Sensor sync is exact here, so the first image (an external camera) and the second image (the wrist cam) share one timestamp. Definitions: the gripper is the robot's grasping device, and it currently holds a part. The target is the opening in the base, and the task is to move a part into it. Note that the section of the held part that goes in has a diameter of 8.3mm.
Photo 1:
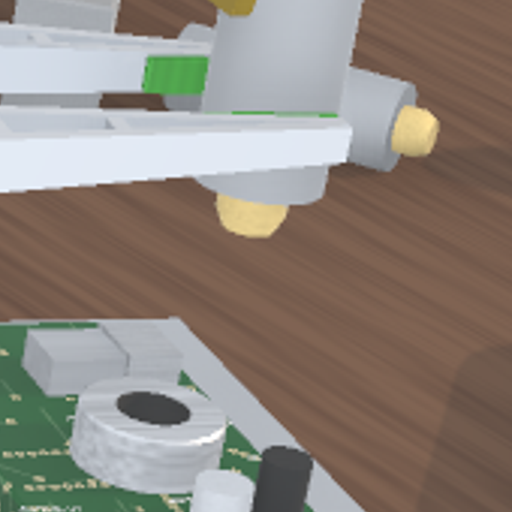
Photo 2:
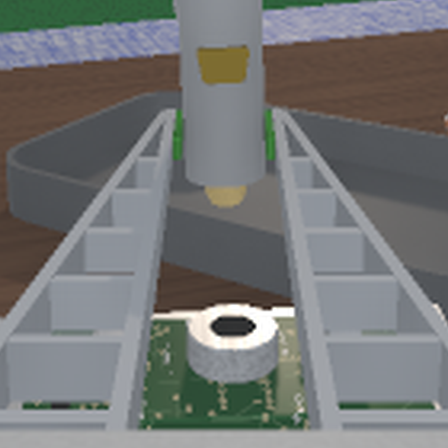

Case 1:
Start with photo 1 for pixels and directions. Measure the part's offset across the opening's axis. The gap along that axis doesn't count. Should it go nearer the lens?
Yes
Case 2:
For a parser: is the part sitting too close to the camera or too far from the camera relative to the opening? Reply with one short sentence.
It is too far from the camera.
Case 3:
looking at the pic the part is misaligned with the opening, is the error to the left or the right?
to the right
